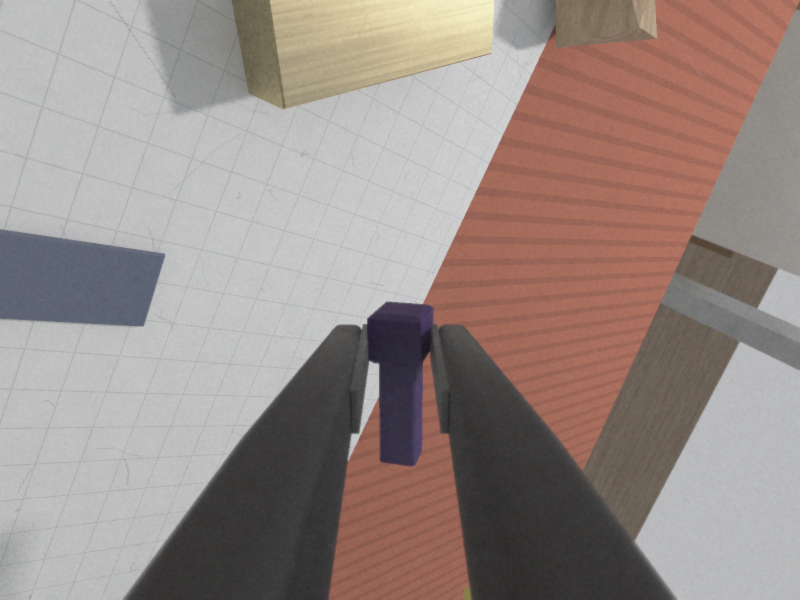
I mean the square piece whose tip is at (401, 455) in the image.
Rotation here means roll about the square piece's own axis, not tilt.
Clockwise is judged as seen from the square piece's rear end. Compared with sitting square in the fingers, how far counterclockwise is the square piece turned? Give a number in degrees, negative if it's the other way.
-15.7
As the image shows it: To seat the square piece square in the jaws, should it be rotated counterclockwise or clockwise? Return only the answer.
Counterclockwise
